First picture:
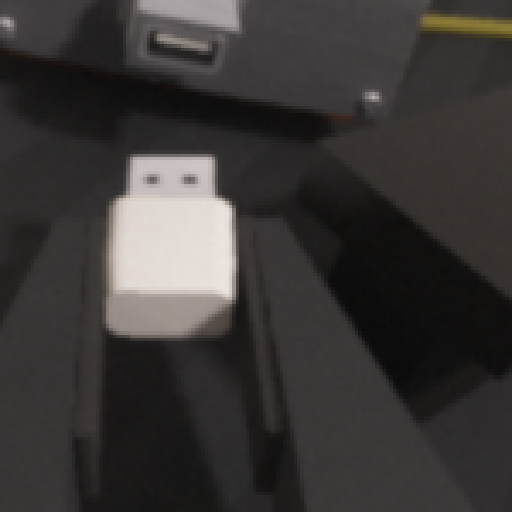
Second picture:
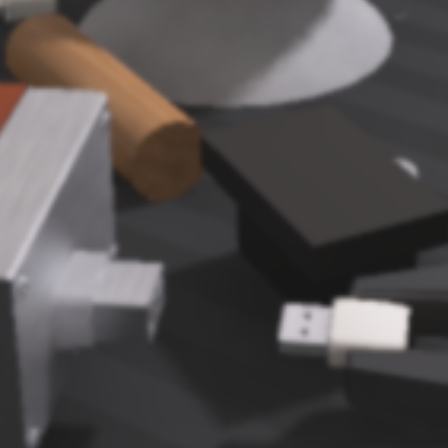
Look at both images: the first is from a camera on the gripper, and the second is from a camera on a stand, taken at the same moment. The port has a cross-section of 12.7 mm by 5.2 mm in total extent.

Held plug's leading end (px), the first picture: (171, 167)
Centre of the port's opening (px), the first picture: (182, 48)
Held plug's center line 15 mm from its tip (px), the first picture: (170, 235)
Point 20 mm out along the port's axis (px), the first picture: (182, 106)
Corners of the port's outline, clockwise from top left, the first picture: (150, 28), (220, 42), (213, 68), (143, 54)
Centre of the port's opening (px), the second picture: (156, 303)
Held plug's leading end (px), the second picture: (282, 328)
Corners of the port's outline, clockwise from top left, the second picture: (160, 279), (161, 298), (151, 327), (150, 308)
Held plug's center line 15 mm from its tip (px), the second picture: (344, 333)
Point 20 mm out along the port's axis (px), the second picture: (239, 307)
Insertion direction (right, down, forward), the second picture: [-1.00, -0.05, 0.00]
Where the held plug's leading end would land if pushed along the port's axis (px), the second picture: (156, 322)
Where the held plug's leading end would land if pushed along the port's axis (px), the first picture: (172, 71)
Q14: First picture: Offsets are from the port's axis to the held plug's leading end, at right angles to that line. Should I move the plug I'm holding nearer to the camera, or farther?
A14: I should move it nearer.
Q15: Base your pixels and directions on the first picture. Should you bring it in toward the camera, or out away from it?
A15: In toward the camera
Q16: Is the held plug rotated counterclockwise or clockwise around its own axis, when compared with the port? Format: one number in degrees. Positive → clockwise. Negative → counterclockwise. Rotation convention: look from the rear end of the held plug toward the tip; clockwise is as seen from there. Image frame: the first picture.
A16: -12
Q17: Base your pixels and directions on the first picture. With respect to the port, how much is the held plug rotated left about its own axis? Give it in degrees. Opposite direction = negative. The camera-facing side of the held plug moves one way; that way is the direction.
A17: 12
